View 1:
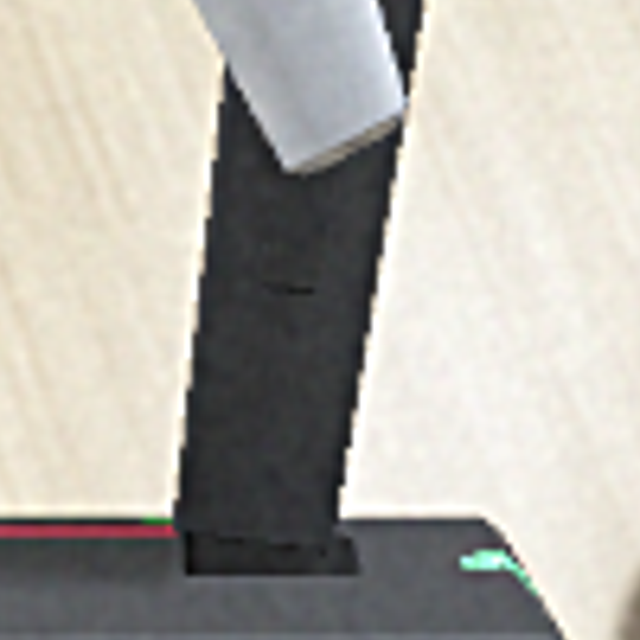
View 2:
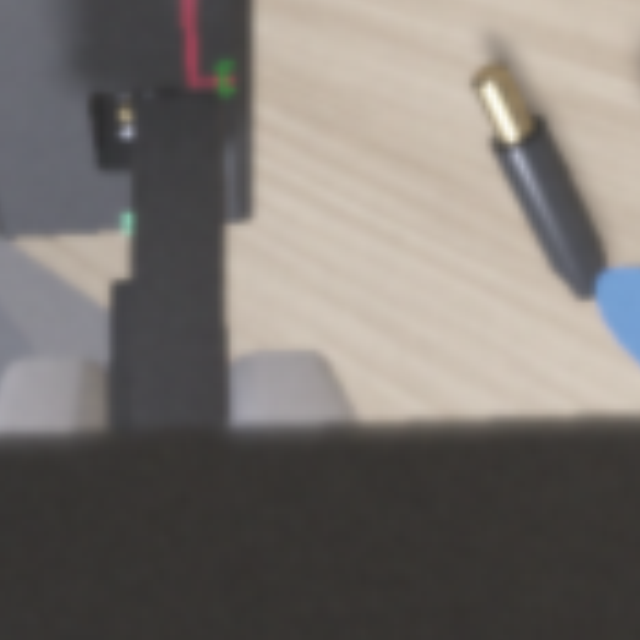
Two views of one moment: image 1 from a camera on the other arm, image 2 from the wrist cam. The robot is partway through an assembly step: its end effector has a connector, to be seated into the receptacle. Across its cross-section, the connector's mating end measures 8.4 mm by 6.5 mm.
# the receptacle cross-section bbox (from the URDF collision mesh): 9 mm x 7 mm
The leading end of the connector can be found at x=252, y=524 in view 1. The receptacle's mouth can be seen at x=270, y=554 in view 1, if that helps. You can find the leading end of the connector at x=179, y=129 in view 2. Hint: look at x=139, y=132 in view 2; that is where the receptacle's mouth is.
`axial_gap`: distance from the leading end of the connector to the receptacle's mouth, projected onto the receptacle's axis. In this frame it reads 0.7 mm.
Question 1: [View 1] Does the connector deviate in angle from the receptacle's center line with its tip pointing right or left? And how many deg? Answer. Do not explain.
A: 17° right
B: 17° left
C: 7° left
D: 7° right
C

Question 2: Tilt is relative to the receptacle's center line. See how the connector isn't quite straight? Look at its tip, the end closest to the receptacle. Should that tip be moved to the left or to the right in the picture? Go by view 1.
Right

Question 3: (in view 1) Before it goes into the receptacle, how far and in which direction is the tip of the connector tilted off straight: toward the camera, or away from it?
2° away from the camera

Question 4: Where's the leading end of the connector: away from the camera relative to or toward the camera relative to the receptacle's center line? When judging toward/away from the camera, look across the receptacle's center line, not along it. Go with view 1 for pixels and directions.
away

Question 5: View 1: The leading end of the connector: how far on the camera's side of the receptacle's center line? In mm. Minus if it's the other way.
-2.9
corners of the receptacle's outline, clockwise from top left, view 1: x=183, y=534, x=351, y=534, x=364, y=576, x=182, y=576
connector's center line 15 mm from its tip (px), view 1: x=293, y=227
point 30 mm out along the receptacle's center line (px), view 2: x=152, y=501
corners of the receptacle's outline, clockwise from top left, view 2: x=85, y=93, x=184, y=86, x=189, y=167, x=98, y=173
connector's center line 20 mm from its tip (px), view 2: x=179, y=380
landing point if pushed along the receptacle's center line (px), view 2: x=178, y=121
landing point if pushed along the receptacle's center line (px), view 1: x=251, y=537

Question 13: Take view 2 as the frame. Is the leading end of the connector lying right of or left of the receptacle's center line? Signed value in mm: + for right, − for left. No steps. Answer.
2.9
